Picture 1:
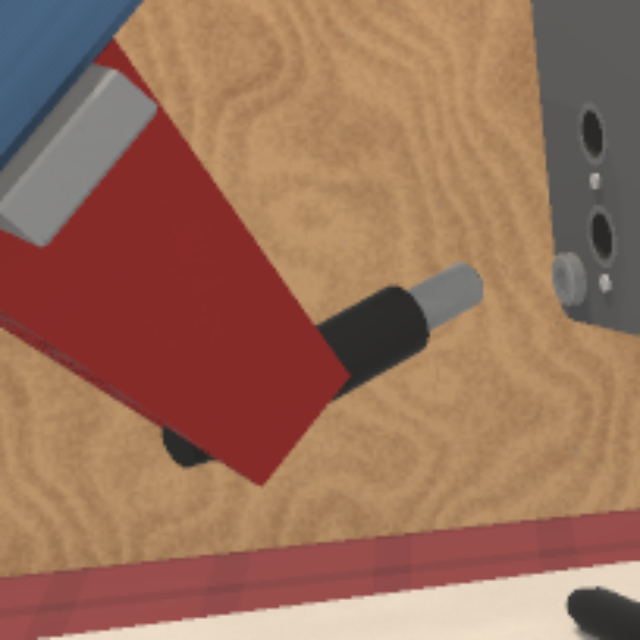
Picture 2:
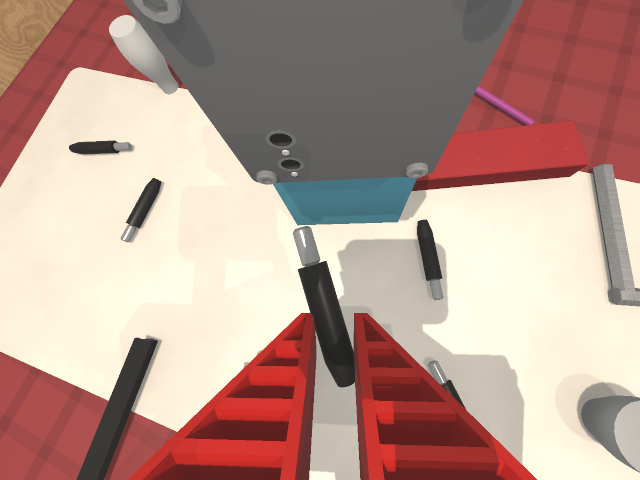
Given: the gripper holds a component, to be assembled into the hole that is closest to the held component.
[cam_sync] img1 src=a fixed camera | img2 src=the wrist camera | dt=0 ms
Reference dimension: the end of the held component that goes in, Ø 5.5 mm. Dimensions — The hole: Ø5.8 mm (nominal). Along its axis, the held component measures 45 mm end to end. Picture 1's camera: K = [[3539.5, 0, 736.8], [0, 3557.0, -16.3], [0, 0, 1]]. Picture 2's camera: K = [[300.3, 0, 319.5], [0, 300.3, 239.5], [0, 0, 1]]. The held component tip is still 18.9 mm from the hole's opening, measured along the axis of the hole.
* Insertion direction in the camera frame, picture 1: [0.88, -0.11, 0.46]
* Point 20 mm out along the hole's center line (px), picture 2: [288, 229]
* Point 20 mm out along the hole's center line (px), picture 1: [451, 260]
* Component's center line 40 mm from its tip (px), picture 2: [341, 365]
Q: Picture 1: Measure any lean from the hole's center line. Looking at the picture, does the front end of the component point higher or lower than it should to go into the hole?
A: higher
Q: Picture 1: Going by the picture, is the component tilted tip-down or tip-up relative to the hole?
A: tip-up
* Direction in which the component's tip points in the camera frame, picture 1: [0.67, -0.35, 0.65]
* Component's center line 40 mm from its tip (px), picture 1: [211, 426]
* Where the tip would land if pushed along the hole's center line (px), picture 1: [614, 257]
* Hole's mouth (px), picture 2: [290, 164]
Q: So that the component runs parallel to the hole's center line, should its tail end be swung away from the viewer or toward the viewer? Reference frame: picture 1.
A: Away
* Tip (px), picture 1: [472, 280]
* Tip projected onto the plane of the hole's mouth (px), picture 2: [302, 167]
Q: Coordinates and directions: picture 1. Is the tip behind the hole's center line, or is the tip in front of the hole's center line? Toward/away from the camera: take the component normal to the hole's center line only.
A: In front
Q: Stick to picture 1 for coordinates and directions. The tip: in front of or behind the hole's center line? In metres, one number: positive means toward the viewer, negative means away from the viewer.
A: 0.0027
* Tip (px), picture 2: [301, 227]
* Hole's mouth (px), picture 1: [602, 236]
